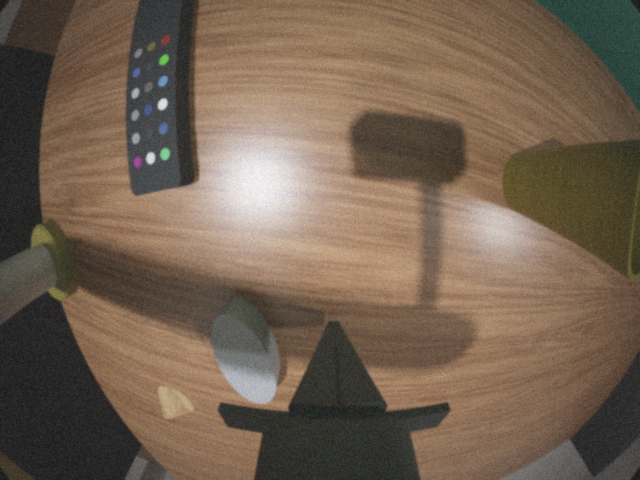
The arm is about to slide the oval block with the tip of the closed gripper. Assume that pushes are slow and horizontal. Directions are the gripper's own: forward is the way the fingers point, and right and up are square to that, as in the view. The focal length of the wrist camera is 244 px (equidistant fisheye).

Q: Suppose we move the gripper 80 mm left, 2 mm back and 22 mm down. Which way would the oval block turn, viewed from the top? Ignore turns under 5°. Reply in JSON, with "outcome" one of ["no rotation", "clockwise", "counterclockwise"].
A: {"outcome": "counterclockwise"}
